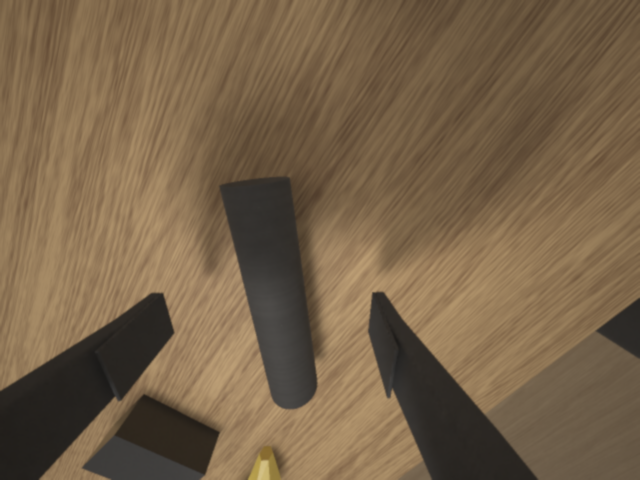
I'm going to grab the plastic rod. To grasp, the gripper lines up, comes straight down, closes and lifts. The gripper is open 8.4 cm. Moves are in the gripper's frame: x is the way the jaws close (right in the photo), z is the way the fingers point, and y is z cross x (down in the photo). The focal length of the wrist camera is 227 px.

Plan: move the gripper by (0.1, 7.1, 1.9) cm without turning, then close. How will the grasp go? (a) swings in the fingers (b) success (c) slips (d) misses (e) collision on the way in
b

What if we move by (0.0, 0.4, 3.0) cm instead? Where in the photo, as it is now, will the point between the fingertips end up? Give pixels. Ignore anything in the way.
(281, 284)

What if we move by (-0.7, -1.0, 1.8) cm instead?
(261, 270)
